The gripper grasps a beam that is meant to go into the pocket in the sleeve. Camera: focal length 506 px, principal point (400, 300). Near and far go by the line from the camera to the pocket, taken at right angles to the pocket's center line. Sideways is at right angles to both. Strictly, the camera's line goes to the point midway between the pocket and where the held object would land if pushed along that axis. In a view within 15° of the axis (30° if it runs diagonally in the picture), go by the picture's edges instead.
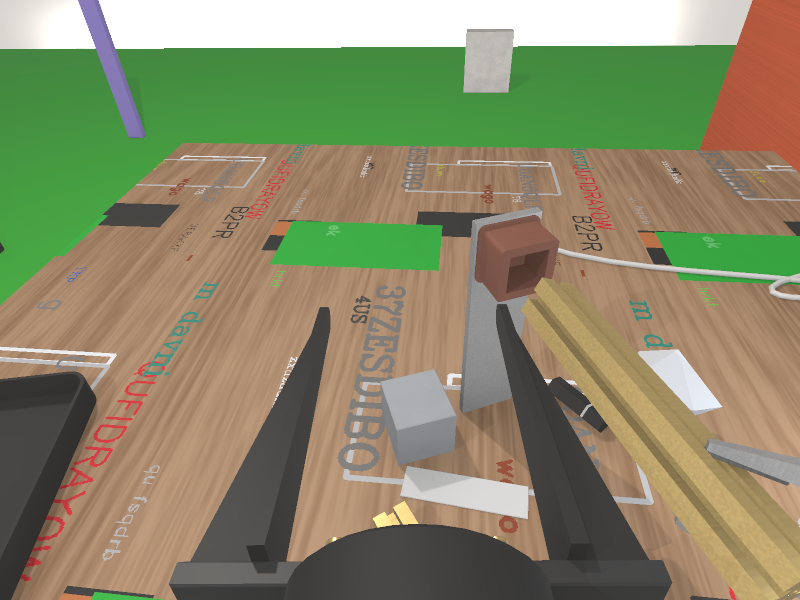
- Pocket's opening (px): (527, 271)
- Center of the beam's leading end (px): (546, 296)
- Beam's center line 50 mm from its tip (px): (608, 370)
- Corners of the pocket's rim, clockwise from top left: (510, 258), (549, 249), (543, 284), (505, 293)
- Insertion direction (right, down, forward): [-0.32, -0.59, 0.74]
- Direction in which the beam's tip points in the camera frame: [-0.30, -0.61, 0.73]
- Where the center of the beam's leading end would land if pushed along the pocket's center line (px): (527, 276)
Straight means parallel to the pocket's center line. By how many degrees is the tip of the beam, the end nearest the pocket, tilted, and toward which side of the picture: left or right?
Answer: 2° to the right
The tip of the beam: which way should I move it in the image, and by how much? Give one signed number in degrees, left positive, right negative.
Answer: 2°
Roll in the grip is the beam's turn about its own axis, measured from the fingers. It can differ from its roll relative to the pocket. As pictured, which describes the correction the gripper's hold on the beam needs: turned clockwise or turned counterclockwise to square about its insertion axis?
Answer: It needs to be turned counterclockwise.
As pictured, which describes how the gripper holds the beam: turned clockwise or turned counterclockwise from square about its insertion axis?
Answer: It's held turned clockwise from square.
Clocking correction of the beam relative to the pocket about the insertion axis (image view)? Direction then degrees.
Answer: CCW 25 deg
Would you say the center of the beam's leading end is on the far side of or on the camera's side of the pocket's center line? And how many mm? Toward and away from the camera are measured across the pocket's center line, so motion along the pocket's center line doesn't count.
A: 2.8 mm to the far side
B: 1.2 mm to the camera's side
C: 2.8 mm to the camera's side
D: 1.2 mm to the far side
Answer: A
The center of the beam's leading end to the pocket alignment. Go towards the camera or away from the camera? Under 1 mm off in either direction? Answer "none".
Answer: Towards
